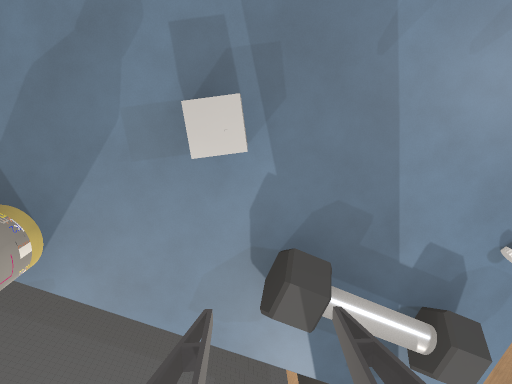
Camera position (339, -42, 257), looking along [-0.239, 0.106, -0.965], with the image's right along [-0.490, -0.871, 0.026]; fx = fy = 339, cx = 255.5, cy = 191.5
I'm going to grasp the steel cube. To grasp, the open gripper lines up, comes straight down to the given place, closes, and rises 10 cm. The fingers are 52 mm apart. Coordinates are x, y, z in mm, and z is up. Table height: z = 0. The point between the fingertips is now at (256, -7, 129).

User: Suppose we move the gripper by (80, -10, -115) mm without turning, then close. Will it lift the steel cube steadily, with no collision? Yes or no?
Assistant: Yes

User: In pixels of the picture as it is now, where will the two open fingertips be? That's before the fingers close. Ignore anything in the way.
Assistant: (182, 123) and (256, 122)

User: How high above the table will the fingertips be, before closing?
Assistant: 14 mm

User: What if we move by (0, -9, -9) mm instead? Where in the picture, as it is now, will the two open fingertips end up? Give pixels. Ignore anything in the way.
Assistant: (231, 295) and (344, 293)

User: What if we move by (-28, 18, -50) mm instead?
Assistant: (218, 313) and (305, 311)

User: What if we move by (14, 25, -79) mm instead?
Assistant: (179, 242) and (259, 241)
